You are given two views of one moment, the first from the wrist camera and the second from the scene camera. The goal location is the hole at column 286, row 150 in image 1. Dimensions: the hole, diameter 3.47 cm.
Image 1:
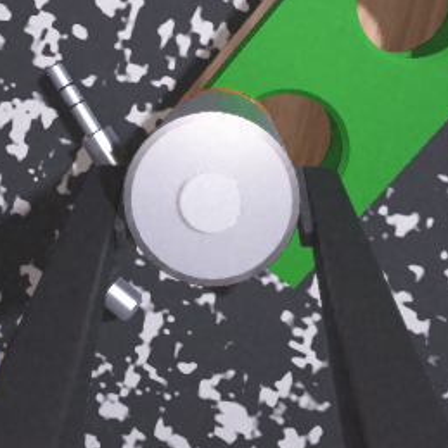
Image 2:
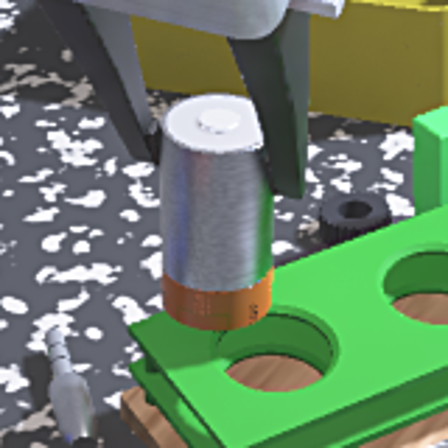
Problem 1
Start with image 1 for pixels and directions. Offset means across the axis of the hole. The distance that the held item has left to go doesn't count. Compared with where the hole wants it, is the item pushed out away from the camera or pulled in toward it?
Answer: Pulled in
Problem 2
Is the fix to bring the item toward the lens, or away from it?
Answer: Away from the lens, 9.1 mm.
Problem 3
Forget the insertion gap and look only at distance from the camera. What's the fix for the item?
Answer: Move it away from the camera.
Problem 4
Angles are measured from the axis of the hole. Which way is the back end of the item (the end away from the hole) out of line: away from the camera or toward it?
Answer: Toward it
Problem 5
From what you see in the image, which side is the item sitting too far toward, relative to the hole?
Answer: The left
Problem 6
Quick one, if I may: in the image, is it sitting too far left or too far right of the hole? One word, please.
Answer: left
